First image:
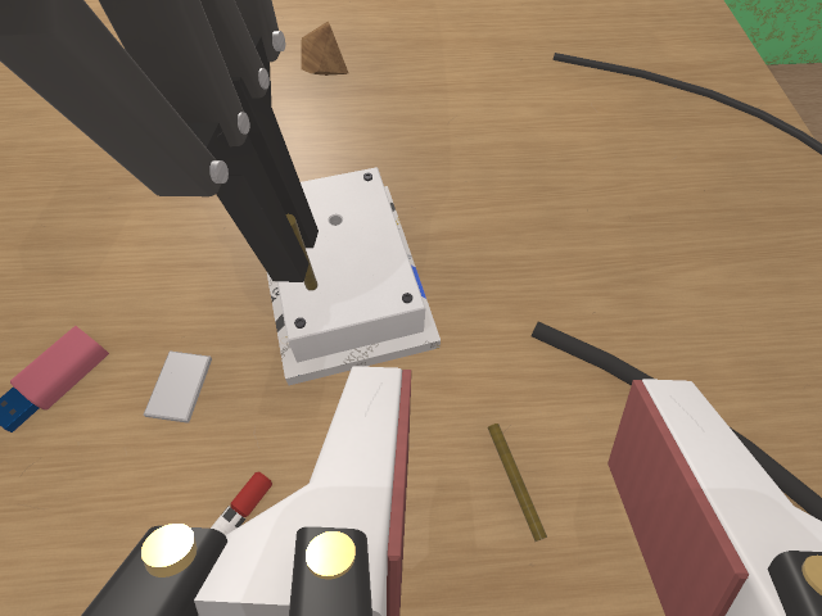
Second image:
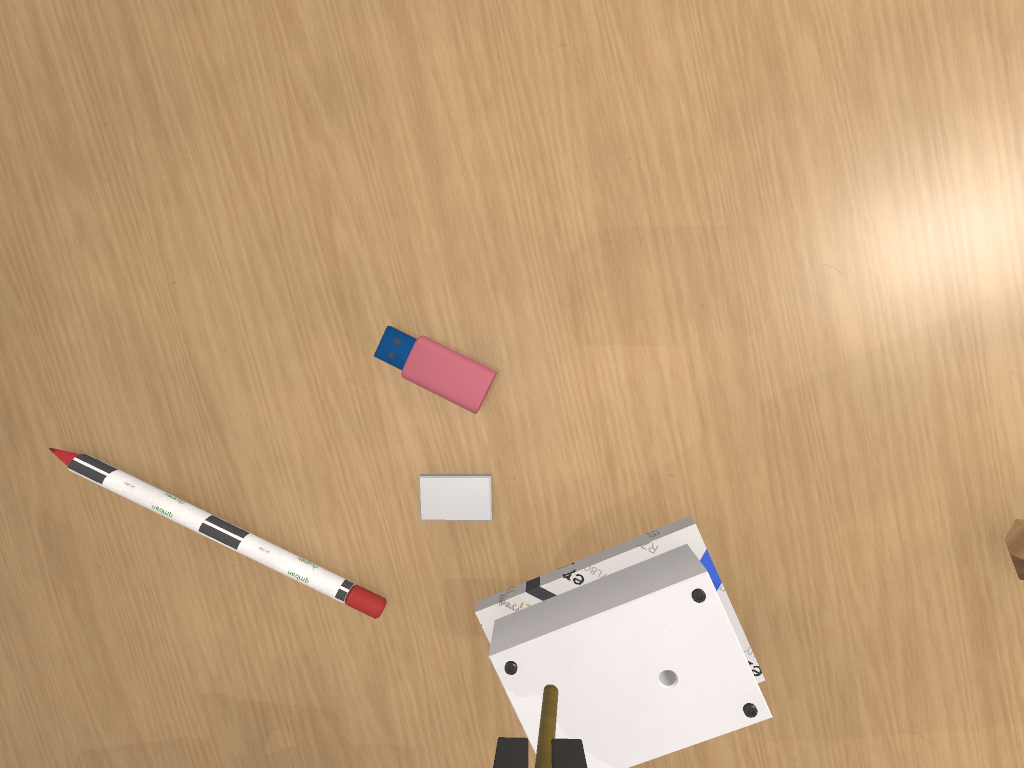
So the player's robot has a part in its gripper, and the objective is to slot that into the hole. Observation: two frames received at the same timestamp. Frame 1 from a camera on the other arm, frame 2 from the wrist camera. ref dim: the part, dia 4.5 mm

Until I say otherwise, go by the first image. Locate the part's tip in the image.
(311, 285)
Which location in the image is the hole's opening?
(335, 219)
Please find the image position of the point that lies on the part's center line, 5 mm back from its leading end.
(309, 278)
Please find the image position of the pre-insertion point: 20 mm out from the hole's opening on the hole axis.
(329, 185)
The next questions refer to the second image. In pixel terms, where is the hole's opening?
(667, 679)
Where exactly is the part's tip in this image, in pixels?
(551, 691)
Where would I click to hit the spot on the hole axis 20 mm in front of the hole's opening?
(689, 736)
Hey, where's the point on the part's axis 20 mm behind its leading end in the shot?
(545, 752)
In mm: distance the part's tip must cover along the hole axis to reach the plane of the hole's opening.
6.7 mm
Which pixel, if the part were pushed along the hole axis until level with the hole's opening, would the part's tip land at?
(550, 674)
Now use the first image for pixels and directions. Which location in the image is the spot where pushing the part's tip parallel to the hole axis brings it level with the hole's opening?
(314, 295)
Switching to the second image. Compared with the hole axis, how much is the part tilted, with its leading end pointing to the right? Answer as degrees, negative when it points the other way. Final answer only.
5
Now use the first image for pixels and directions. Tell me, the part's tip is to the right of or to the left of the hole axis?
left
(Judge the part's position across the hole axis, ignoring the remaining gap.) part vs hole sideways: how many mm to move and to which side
14.1 mm, right
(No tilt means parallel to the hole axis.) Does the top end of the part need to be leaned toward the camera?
No
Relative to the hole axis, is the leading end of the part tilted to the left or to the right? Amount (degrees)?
right, 2°
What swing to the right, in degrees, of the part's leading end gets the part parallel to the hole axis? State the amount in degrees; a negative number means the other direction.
-2
